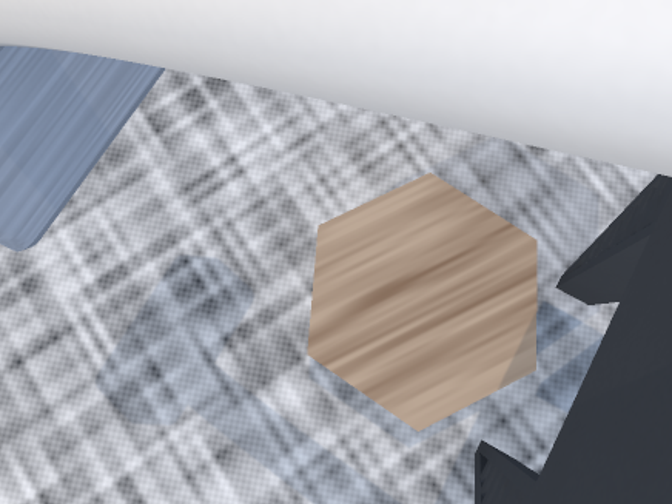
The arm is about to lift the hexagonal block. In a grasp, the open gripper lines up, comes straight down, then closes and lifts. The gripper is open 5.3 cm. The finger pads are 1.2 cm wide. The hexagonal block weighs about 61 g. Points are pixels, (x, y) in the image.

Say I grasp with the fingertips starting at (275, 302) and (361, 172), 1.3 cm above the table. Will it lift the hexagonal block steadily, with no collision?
No
